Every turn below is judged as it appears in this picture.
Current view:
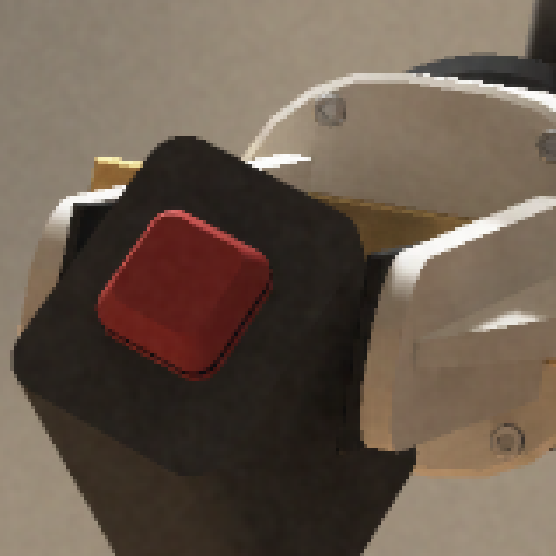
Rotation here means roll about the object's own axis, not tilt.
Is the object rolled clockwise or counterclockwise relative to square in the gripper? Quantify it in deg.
Clockwise, 18.6 deg

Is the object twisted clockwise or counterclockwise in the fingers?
Clockwise
